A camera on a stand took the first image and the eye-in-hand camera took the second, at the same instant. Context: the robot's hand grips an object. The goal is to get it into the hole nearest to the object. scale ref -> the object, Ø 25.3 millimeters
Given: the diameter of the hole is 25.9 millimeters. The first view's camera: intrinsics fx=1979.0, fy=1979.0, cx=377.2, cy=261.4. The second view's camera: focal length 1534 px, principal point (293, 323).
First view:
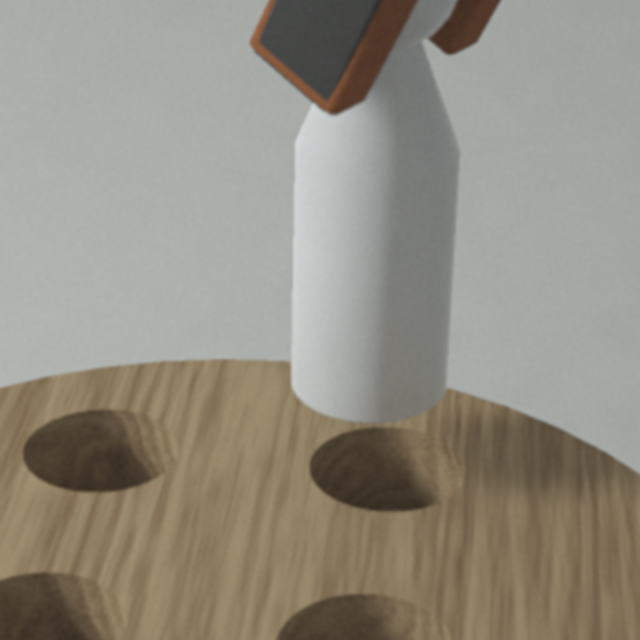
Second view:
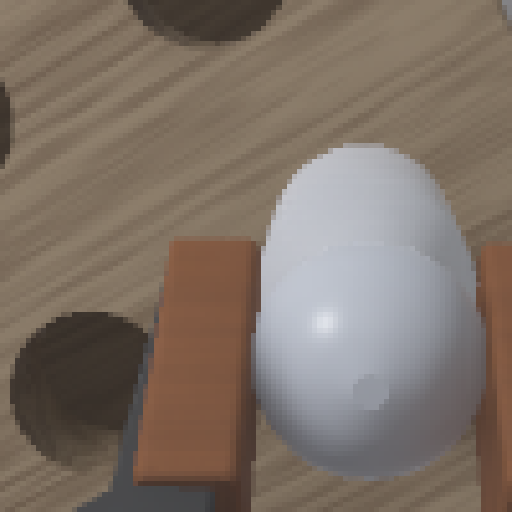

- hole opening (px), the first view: (387, 468)
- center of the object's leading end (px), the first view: (369, 383)
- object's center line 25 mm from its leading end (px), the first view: (374, 246)
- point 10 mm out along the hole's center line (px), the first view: (389, 416)
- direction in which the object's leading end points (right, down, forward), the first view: [-0.03, 0.89, 0.46]
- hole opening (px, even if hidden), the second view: (365, 243)
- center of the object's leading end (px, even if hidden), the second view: (362, 235)
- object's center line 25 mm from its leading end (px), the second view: (364, 269)
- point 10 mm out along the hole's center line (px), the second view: (366, 254)
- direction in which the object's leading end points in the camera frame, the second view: [0.04, -0.23, 0.97]
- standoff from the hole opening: 15.2 mm
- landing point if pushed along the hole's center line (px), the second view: (361, 218)
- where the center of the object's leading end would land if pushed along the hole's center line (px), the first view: (366, 462)

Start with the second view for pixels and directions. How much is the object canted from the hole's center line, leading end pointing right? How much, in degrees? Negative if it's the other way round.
0

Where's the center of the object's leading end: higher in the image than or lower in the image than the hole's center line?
higher

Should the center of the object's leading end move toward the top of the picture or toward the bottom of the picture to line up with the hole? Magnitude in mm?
3.7 mm down
